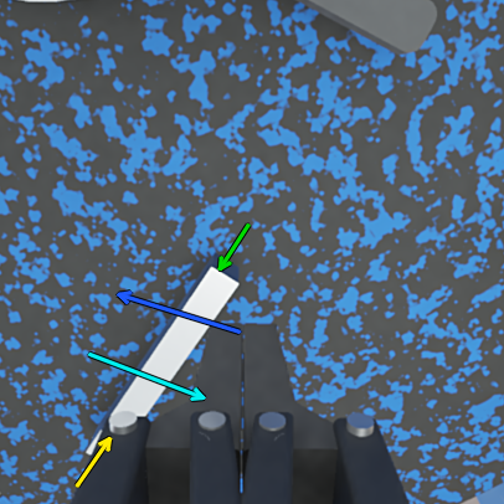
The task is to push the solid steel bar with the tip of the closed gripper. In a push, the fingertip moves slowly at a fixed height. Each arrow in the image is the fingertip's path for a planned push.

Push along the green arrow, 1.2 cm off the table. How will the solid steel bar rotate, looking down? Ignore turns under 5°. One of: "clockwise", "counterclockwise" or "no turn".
no turn
